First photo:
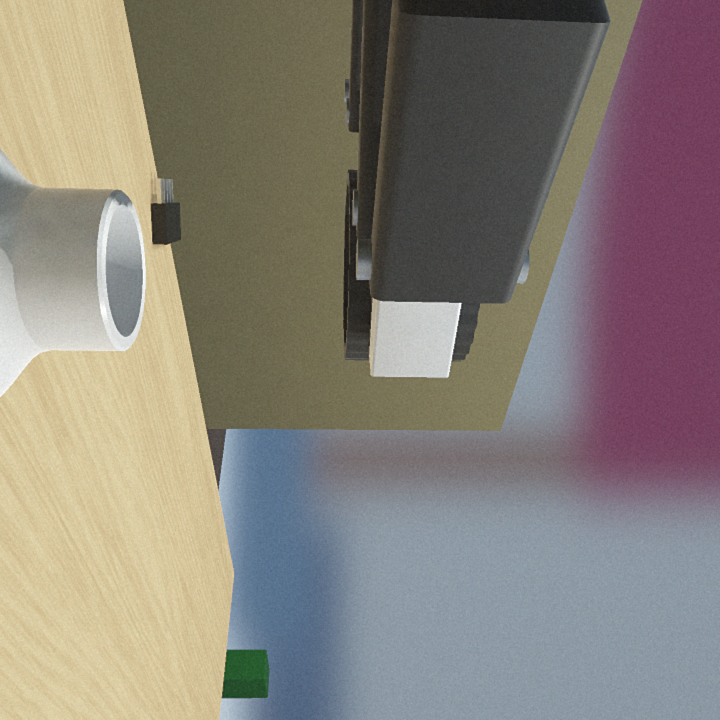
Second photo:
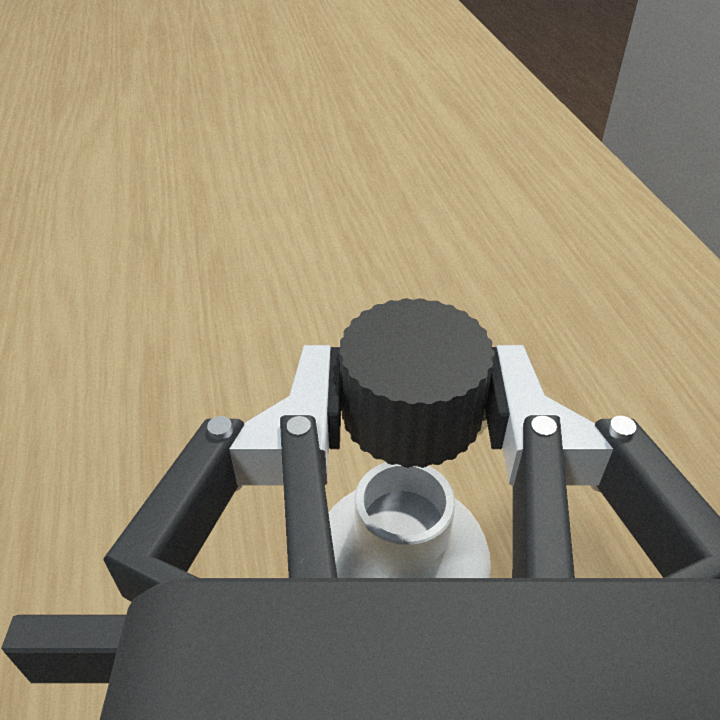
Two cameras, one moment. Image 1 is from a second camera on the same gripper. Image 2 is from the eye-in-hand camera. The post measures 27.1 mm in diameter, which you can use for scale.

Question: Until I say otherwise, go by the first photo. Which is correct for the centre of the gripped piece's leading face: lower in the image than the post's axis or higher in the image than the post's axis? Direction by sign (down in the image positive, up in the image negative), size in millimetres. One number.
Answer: -1.6
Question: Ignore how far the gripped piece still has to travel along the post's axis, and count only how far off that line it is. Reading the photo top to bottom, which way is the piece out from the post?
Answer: Toward the top
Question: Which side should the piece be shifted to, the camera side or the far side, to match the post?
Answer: The far side, 0.8 mm.
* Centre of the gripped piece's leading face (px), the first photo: (346, 266)
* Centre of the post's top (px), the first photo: (125, 271)
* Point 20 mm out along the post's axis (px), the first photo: (244, 274)
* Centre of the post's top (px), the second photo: (404, 498)
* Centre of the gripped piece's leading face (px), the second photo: (411, 411)
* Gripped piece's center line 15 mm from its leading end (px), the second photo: (415, 364)
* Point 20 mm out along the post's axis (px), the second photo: (408, 452)
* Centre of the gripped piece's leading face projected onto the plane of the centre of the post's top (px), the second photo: (405, 504)
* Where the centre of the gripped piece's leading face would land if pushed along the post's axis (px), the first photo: (124, 261)
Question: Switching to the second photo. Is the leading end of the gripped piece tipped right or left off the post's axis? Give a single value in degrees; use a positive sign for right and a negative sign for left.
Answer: 0.0
